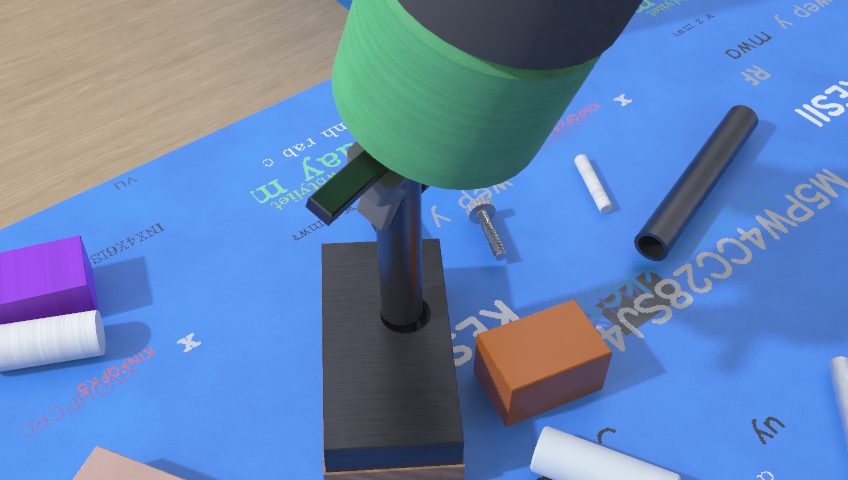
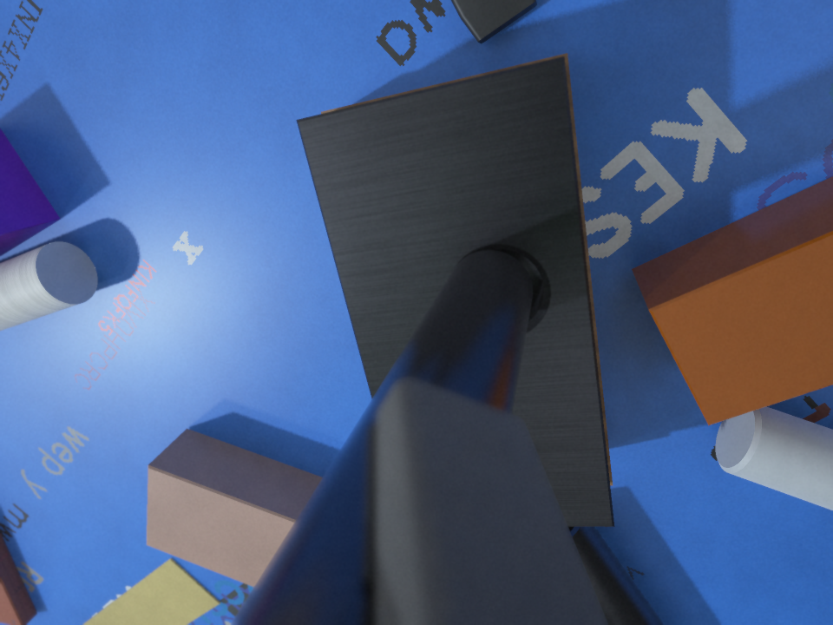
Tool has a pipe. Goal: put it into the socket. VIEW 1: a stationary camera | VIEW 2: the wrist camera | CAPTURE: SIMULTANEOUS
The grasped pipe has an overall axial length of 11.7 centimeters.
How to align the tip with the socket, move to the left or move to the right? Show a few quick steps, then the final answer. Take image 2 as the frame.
Tip at (490, 290), socket at (498, 293)
Gap along the axis ≈ 1.4 mm
Pushed straight in, it lands at (490, 288)
Its miss has a component of 8.9 px to the left
Scale that way ≈ 4.81 px/mm
Offset = 8.9 / 4.81 = 1.9 mm
Answer: Right
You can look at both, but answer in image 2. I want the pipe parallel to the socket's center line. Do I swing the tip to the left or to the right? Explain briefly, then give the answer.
Tip at (490, 290)
30 mm back along its center line: (465, 355)
If it were straight, that would be at (470, 356)
The difference has a component of 5.0 px to the left
At about 6.38 px/mm, that's 5.0 / 6.38 = 0.8 mm
Its rear end leans asin(0.8 / 30) = 2° that way, so its tip points to the right
Answer: Left
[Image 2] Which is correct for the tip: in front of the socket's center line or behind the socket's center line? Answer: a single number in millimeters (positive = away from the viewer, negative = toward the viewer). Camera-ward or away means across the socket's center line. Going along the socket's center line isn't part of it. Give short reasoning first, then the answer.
Image 2: tip at (490, 290), socket at (498, 293)
Image 1: tip at (401, 309), socket at (405, 313)
Let g be the gap along the axis, d the offset away from image 2's camera, and s the offset to the right in image 2
s ≈ -1.8 mm
In image 2 it looks -0.1 mm out along the axis: 0.36 g + 0.93 d + 0.02 s = -0.1
In image 1 it looks 1.8 mm out along the axis: 0.62 g - 0.74 d - 0.26 s = 1.8
Solving: g = 1.4 mm, d = -0.6 mm
Answer: -0.6
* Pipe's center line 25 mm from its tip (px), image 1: (400, 269)
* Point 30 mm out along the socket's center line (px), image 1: (405, 266)
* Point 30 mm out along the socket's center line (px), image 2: (481, 358)
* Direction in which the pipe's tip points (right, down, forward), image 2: [0.25, -0.38, 0.89]
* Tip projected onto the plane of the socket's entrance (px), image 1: (401, 311)
